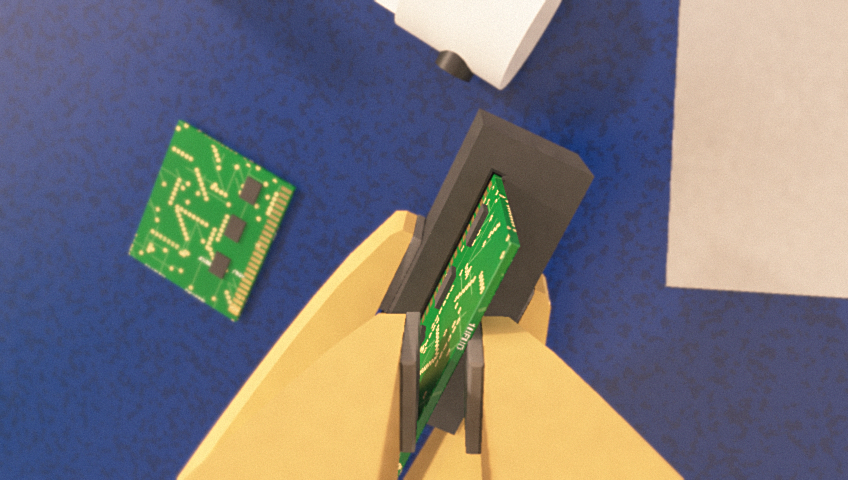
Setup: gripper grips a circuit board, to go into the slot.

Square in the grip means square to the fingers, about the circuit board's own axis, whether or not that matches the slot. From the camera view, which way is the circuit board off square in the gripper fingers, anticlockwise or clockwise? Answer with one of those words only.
clockwise
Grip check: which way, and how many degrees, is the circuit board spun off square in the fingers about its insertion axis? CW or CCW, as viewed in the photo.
CW 24°
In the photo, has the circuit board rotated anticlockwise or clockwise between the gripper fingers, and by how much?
It has rotated 24° clockwise between the fingers.
